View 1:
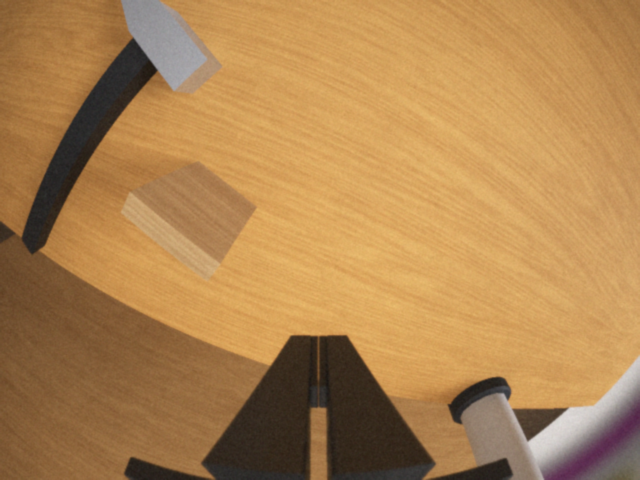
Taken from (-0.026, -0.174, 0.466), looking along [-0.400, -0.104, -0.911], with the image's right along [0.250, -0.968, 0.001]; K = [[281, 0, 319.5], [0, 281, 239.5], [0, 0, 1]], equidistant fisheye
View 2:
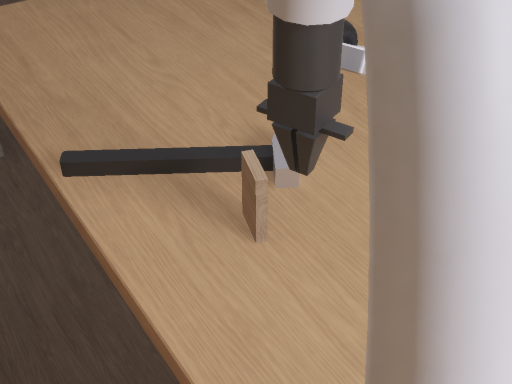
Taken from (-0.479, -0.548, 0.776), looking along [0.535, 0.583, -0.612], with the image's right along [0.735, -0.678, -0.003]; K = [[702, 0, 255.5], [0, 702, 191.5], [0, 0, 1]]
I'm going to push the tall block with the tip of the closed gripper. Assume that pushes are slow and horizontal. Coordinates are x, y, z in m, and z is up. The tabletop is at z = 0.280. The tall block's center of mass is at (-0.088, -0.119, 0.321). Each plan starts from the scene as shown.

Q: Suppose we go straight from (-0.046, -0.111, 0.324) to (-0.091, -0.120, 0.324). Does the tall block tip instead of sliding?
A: Yes.

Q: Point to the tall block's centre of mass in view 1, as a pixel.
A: (200, 208)

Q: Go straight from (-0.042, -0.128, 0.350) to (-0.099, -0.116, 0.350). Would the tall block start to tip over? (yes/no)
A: yes
